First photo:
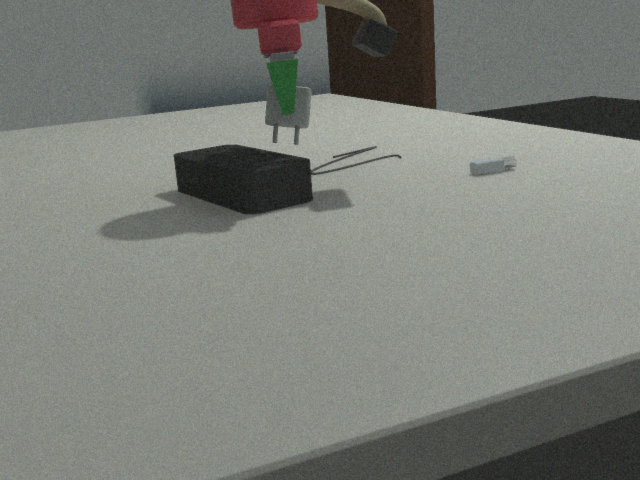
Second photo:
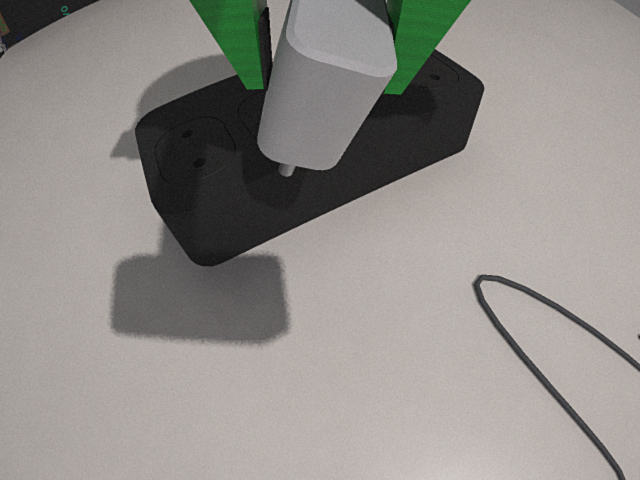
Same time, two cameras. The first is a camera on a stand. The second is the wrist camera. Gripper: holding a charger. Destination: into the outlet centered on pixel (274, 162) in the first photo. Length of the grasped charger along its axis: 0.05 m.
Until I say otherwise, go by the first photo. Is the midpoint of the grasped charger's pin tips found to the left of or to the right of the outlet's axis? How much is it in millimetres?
Right, 11.1 mm

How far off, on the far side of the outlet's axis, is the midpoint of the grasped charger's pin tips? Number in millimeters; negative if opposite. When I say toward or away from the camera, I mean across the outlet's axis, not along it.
37.6

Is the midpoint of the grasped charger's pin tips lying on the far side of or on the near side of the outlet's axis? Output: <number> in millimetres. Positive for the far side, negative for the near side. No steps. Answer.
37.6

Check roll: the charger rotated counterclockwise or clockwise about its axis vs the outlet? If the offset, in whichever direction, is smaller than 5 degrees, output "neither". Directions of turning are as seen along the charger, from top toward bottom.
Clockwise

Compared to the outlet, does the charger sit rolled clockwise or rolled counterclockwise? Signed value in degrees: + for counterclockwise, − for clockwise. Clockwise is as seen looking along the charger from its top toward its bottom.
-30

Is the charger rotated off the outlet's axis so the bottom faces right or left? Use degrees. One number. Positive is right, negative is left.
-9

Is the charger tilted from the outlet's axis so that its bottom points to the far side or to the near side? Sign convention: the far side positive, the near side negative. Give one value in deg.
-20

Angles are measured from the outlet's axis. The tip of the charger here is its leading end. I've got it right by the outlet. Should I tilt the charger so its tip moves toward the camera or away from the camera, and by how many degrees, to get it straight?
Tip away from the camera, 20°
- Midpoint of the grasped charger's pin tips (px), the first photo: (285,143)
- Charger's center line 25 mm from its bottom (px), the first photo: (287,116)
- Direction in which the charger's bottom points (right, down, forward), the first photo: [-0.07, 1.00, -0.07]
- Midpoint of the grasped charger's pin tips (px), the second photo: (288,145)
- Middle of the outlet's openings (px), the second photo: (192,147)
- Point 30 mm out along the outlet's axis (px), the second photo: (165,80)
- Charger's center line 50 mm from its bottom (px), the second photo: (345,5)
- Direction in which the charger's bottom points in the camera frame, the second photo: [-0.28, 0.33, 0.90]
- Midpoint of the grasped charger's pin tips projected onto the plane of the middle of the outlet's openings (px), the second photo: (291,165)
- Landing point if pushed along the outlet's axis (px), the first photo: (286,153)
